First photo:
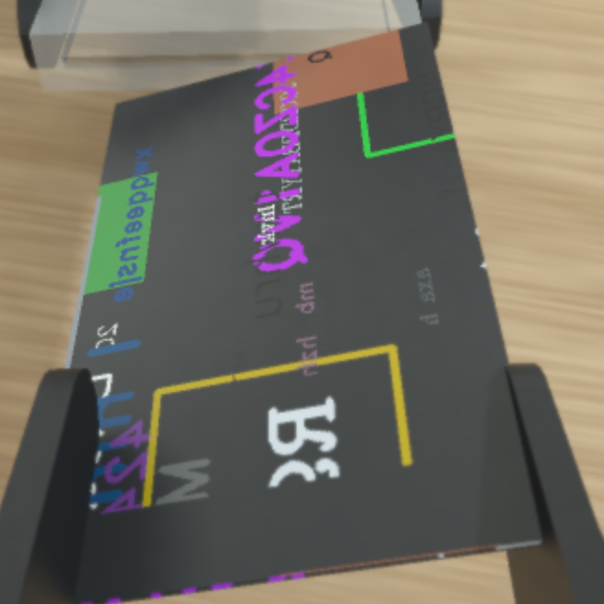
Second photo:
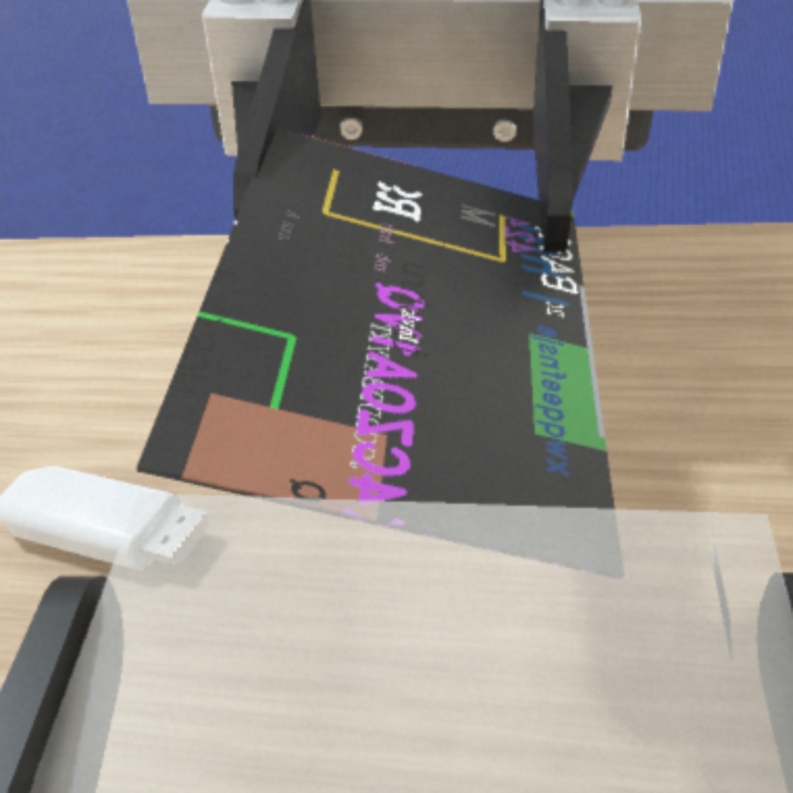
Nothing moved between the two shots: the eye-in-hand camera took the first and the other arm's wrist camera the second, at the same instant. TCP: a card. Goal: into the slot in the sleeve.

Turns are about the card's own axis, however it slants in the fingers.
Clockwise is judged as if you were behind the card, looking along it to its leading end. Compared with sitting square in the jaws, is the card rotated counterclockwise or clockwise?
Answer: Counterclockwise
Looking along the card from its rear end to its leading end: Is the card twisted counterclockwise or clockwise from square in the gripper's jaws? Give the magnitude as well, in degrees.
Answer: Counterclockwise, 16°
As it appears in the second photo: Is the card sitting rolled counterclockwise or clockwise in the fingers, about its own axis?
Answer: Clockwise
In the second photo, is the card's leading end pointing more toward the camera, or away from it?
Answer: Toward
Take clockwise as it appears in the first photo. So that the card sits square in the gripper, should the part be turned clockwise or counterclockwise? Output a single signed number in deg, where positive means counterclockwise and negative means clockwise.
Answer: -16
